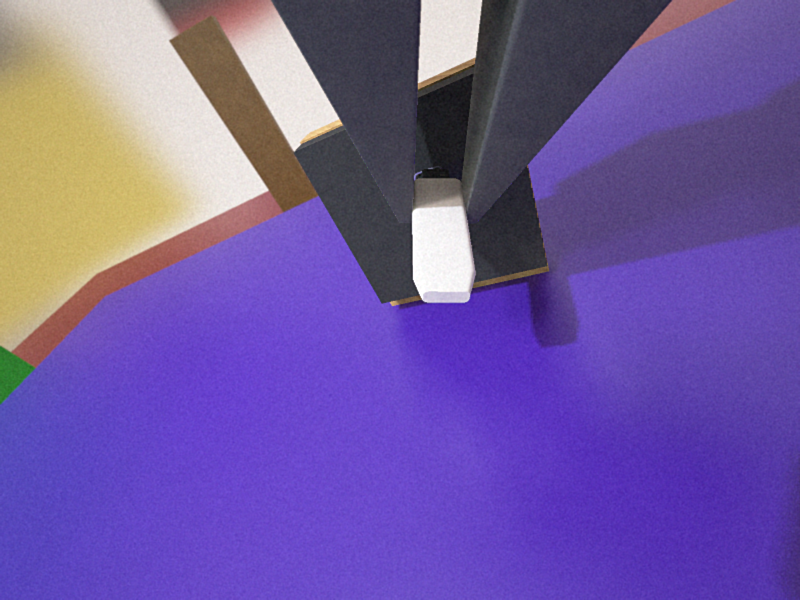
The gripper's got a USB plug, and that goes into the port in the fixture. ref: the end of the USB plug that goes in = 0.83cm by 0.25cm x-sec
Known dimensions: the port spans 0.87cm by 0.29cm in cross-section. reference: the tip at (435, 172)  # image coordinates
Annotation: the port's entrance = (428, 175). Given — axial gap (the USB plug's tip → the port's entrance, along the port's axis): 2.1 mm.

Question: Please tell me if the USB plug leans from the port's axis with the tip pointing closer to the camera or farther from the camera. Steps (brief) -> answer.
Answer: Tip at (435, 172)
30 mm back along its center line: (441, 240)
If it were straight, that would be at (426, 222)
The difference has a component of 17.3 px farther from the camera
At about 3.56 px/mm, that's 17.3 / 3.56 = 4.9 mm
Its rear end leans asin(4.9 / 30) = 9° that way, so its tip points closer to the camera
Final answer: closer
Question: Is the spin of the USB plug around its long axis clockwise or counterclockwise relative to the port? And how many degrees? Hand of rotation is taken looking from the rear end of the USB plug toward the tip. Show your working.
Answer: Across its tip, its midline runs from (421, 172) to (448, 172)
Matched to the port, that would run from (422, 176) to (448, 167)
So it's rolled about 24° clockwise
Final answer: clockwise, 24°
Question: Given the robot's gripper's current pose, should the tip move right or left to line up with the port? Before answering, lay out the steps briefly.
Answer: Tip at (435, 172), port at (428, 175)
Gap along the axis ≈ 2.1 mm
Pushed straight in, it lands at (435, 169)
Its miss has a component of 6.0 px right
Scale that way ≈ 3.25 px/mm
Offset = 6.0 / 3.25 = 1.8 mm
Final answer: left
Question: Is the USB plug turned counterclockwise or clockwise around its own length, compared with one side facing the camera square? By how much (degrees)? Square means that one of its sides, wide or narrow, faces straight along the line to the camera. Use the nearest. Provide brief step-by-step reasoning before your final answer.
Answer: Across its tip, its midline runs from (421, 172) to (448, 172)
Square to the camera, that would run from (421, 173) to (448, 170)
So it's rolled about 9° clockwise
Final answer: clockwise, 9°
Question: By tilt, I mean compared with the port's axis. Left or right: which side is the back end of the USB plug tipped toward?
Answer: Right
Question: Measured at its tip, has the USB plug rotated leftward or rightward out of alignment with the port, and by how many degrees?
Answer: Leftward, 8°
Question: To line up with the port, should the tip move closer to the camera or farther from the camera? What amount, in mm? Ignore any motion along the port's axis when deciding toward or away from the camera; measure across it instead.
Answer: farther, 2.1 mm
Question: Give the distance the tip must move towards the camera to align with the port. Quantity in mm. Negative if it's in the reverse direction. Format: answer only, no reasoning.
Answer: -2.1
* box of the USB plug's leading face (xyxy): [421, 168, 448, 175]
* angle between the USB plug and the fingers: 90°
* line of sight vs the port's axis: 23°
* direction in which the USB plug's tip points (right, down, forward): [0.01, -0.79, 0.61]
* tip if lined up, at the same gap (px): (428, 177)
